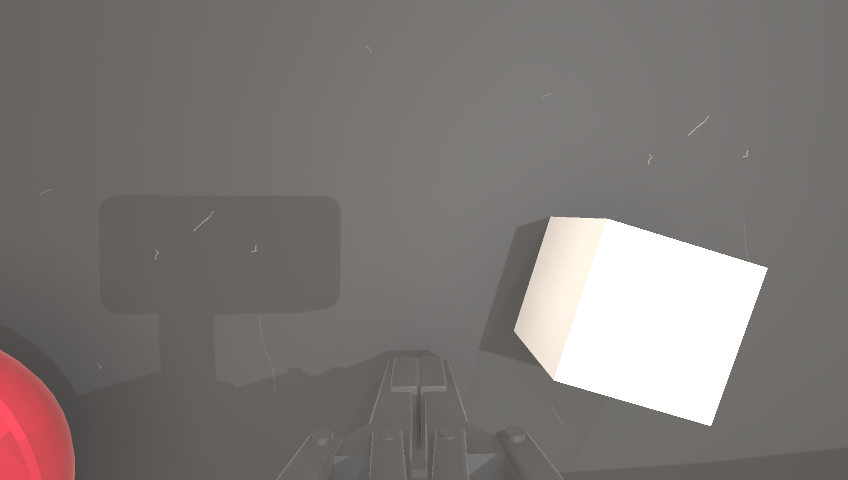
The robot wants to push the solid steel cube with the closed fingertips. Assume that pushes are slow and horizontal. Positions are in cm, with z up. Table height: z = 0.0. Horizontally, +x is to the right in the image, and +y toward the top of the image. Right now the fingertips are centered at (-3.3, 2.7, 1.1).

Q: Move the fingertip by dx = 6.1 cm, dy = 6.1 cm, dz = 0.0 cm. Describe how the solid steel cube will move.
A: It slides, and turns clockwise by about 50° (seen from above).

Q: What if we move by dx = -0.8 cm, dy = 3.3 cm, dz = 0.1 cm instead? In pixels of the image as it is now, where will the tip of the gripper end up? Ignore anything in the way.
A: (394, 293)

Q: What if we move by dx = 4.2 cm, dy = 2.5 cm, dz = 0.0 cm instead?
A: (535, 315)

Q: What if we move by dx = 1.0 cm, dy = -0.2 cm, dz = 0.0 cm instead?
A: (446, 389)
